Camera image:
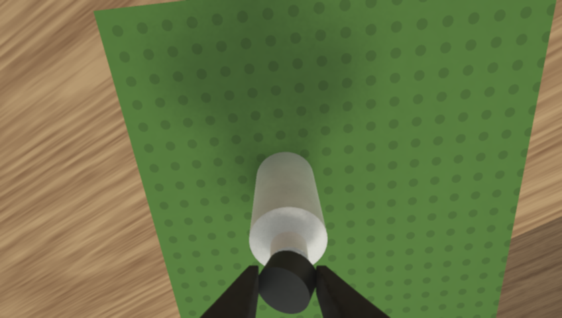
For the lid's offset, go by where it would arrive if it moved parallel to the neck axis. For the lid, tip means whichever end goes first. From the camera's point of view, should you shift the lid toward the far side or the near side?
The far side
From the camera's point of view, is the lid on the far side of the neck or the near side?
The near side
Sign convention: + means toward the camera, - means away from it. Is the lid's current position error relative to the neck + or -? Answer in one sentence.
The error is +.
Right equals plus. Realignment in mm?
-1 mm
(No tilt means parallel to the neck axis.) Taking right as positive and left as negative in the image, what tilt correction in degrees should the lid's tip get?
-22°
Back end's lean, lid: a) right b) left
b
